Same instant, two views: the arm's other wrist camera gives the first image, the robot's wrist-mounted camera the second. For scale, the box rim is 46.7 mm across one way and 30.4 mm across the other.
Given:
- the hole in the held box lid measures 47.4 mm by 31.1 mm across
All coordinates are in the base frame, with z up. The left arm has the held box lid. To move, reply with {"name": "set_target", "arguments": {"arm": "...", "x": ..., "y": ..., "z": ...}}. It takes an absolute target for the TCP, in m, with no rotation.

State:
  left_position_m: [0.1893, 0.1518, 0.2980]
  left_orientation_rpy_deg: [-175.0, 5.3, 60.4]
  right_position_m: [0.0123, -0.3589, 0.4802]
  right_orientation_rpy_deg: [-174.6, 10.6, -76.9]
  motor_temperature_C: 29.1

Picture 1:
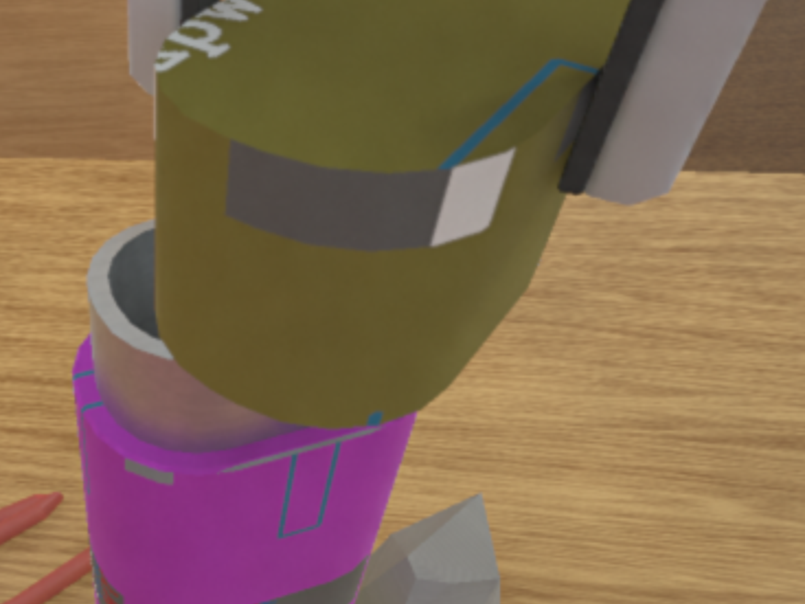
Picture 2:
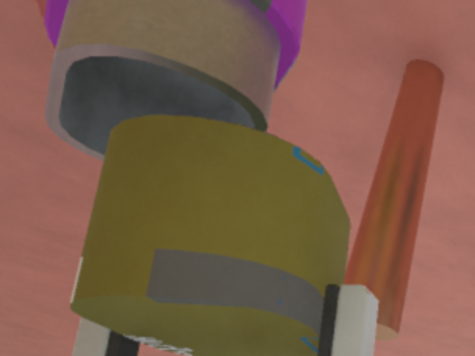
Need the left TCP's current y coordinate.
0.1518 m

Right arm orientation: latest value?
[-174.6, 10.6, -76.9]

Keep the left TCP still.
{"name": "set_target", "arguments": {"arm": "left", "x": 0.1893, "y": 0.1518, "z": 0.2980}}
